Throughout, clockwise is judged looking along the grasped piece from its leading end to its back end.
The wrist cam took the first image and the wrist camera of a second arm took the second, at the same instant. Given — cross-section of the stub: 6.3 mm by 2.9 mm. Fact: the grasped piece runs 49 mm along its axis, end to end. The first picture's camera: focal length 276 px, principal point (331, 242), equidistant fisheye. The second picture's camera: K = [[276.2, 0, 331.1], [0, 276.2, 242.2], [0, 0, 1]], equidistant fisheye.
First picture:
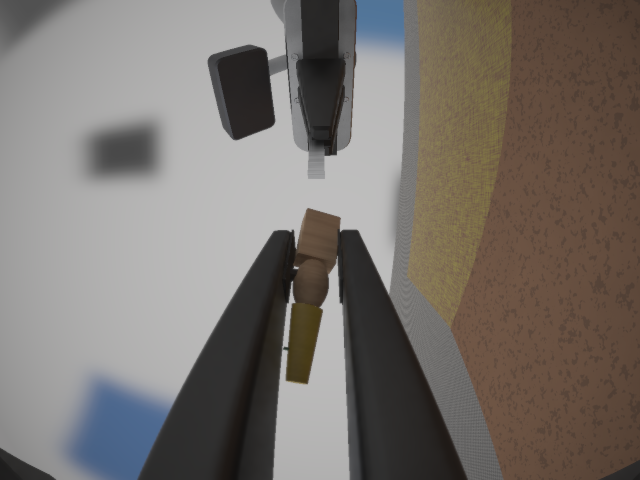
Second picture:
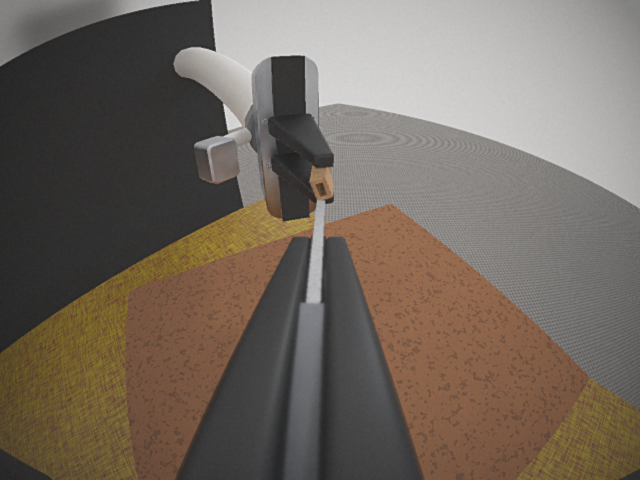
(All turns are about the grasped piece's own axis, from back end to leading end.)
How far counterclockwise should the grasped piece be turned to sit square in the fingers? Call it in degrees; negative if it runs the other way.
-17.7
